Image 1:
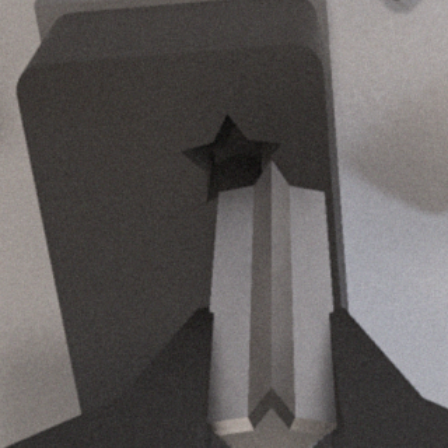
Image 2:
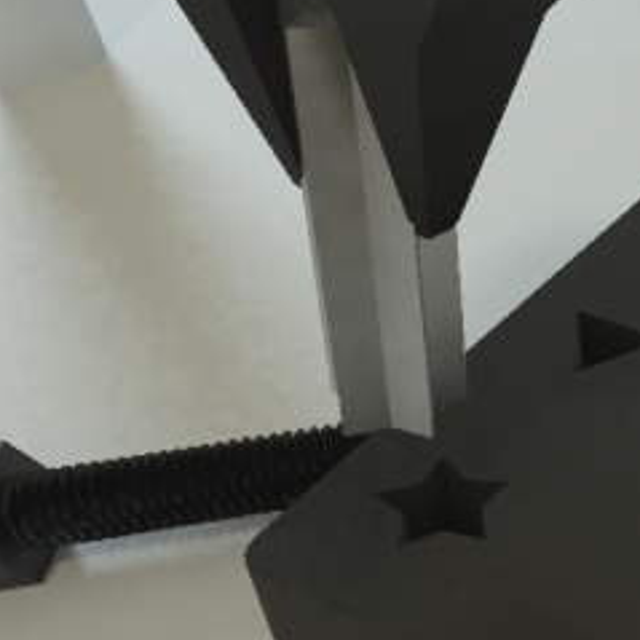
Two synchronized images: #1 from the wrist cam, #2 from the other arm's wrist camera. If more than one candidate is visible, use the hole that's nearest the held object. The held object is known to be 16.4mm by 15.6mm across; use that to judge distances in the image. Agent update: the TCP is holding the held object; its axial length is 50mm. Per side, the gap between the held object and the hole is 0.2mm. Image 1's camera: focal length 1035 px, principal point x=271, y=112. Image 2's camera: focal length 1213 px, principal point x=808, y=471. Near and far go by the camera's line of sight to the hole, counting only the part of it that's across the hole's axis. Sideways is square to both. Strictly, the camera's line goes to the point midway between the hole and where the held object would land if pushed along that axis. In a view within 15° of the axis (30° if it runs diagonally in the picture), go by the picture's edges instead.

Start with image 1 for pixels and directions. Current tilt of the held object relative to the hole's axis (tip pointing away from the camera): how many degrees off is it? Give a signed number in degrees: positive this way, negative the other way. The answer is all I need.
-6.7
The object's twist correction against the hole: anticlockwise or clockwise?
The twist correction is anticlockwise.
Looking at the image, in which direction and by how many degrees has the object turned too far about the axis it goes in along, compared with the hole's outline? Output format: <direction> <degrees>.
clockwise 5.2
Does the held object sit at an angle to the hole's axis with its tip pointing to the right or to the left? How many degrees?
Left, 0.7°
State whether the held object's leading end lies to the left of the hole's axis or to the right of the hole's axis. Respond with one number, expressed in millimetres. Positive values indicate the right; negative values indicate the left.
6.6
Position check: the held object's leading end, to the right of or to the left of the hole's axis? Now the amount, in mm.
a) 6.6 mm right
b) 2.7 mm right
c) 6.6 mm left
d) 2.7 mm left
a
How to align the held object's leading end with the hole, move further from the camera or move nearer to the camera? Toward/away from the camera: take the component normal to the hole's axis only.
Nearer
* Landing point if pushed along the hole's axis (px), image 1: x=272, y=171
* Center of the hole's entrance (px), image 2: x=442, y=503
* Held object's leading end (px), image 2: x=398, y=411
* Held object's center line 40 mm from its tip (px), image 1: x=271, y=386
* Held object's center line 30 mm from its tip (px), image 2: x=373, y=185
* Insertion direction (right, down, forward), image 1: [0.01, -0.40, 0.92]
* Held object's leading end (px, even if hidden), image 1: x=271, y=202
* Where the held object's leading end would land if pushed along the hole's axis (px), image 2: x=412, y=476
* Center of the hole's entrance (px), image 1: x=232, y=162
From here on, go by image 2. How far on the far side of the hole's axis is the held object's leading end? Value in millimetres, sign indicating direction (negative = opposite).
6.1
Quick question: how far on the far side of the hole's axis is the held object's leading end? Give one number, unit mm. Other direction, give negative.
6.1
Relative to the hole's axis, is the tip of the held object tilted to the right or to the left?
Left
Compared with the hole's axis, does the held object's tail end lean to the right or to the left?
Right
